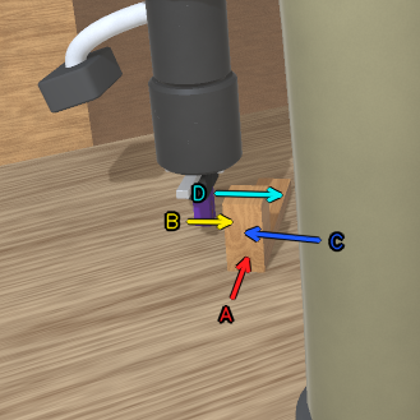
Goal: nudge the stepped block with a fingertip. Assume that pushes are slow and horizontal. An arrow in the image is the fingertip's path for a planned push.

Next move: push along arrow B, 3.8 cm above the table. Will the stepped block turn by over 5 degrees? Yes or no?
Yes
